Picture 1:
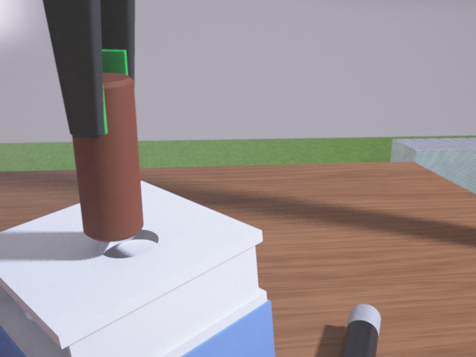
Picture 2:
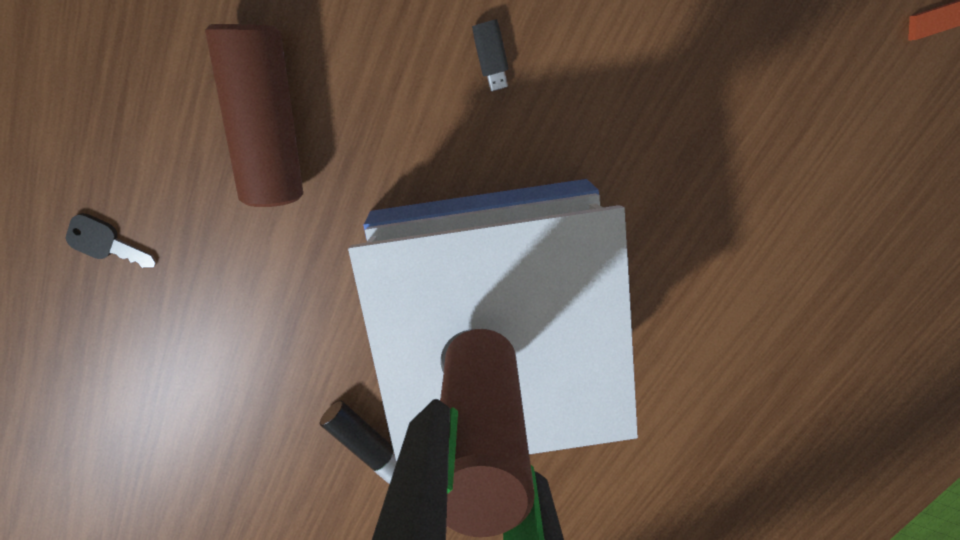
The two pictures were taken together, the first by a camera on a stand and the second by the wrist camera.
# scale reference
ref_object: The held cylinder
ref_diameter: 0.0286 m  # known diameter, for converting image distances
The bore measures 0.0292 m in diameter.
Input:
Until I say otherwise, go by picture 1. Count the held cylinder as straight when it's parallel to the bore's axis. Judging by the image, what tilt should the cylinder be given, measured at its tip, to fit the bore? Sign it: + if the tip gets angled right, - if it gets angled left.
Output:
4.7°
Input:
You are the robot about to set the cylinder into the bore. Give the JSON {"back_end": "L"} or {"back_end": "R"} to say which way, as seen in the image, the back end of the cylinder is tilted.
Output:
{"back_end": "R"}
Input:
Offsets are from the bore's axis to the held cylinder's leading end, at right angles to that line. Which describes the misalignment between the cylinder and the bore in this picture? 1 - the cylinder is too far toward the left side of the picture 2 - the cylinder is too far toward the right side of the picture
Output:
1
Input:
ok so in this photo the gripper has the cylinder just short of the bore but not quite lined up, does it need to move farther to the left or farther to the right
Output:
farther to the right
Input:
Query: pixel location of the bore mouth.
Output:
(129, 243)
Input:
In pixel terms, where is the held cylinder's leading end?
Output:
(114, 229)
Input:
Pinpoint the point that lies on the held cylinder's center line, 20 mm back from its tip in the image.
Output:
(110, 191)
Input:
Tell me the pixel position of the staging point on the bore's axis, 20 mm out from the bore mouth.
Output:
(122, 206)
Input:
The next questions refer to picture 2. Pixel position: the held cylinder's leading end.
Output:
(480, 357)
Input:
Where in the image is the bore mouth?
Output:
(474, 360)
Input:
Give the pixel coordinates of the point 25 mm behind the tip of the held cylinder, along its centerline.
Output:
(480, 394)
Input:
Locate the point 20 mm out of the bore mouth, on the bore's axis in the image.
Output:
(476, 384)
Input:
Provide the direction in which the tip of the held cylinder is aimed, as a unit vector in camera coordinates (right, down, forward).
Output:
[0.00, -0.35, 0.94]
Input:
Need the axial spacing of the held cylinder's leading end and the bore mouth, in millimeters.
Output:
8
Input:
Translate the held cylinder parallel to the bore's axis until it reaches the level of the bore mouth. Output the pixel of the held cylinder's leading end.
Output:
(479, 348)
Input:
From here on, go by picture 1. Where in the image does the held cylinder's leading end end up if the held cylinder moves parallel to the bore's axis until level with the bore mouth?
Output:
(117, 245)
